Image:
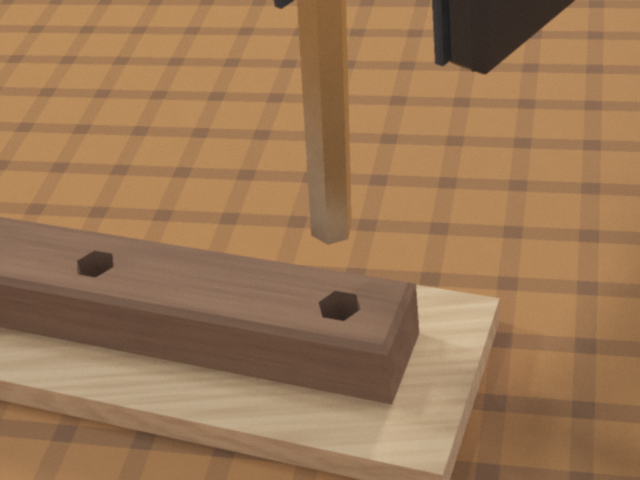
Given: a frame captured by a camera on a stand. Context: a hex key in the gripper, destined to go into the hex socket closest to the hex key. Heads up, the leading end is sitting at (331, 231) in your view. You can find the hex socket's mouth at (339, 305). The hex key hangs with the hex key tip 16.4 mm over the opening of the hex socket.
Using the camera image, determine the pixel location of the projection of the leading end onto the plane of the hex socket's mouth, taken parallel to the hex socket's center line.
(338, 285)
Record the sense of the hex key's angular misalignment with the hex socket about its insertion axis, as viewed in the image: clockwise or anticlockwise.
clockwise
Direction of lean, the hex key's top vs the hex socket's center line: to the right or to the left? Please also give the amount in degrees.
right, 4°
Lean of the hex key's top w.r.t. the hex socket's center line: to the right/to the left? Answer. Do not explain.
right
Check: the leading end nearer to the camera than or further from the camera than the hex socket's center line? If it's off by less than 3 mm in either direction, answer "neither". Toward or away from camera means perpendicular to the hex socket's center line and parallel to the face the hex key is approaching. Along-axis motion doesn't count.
further
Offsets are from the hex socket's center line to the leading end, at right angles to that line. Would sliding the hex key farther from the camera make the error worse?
Yes
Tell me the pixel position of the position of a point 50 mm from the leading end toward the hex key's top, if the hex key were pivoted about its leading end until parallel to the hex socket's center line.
(305, 34)
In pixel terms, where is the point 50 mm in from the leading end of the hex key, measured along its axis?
(323, 40)
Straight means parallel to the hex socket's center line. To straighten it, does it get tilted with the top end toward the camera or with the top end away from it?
Top away
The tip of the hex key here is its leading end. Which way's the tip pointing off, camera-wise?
Away from the camera.
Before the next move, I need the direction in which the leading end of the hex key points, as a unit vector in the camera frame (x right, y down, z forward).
[0.04, 0.71, 0.70]
